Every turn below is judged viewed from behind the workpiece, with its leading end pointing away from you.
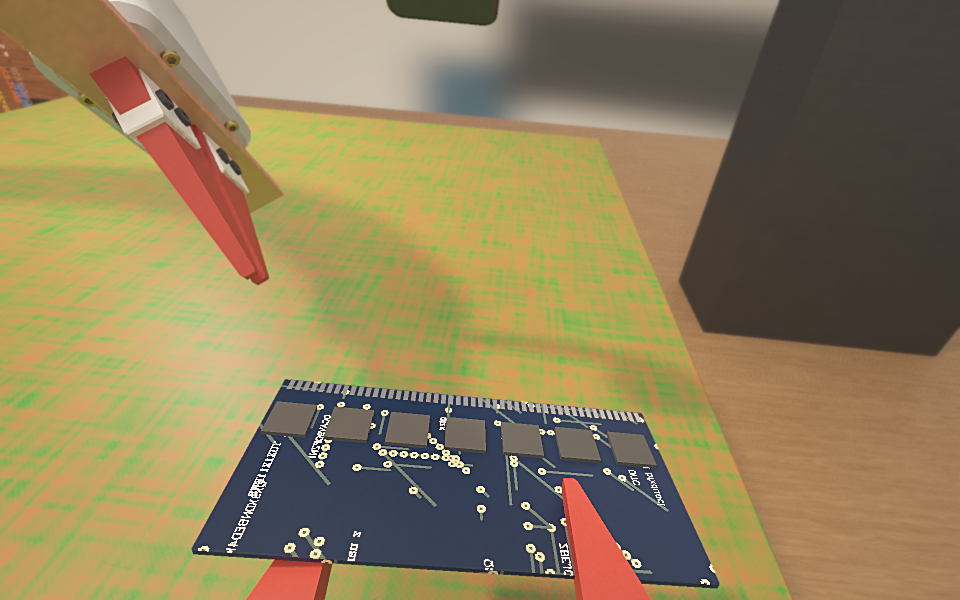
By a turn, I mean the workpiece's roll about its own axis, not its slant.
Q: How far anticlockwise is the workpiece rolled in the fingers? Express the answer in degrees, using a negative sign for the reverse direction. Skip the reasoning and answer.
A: -8
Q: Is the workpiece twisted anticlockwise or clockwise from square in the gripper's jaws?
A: clockwise
